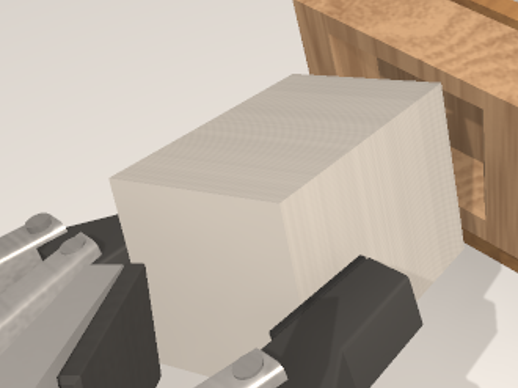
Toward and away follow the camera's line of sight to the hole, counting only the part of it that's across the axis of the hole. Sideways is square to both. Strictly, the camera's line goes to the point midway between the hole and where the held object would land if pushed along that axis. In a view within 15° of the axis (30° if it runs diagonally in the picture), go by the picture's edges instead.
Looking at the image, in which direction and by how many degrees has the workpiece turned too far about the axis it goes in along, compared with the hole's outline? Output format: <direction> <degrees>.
counterclockwise 19.3

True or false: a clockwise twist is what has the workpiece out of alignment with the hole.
False

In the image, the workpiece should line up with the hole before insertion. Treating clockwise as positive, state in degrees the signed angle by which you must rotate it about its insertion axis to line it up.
+19.3°

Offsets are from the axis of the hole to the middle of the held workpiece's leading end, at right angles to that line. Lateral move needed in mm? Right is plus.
1 mm

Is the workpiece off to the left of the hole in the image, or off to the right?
It's off to the left.

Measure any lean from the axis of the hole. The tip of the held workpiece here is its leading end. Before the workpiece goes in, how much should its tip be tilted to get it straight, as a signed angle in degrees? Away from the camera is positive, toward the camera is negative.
-22.5°

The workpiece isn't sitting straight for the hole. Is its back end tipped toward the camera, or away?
Toward
